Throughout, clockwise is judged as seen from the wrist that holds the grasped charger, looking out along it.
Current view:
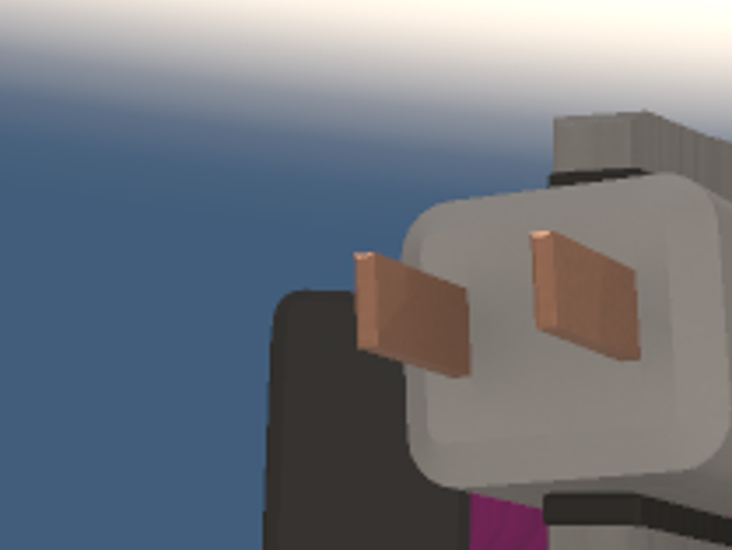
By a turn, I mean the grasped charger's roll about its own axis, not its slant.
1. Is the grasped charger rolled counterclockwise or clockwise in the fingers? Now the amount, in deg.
Clockwise, 4.0°
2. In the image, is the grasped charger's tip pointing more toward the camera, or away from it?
Toward
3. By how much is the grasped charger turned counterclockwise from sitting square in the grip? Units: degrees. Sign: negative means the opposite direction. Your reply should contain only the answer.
-4.0
